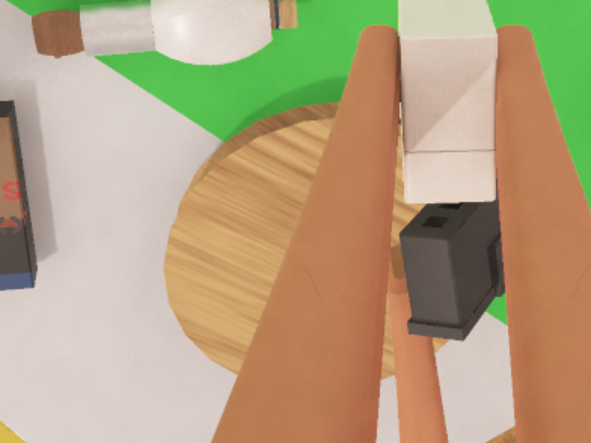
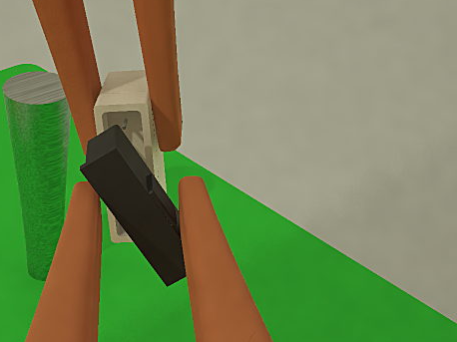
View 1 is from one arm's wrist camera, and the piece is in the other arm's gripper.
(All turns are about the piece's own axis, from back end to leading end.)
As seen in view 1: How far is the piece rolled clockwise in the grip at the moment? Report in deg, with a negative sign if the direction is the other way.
30.0
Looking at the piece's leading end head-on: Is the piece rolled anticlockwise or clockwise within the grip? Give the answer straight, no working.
Clockwise
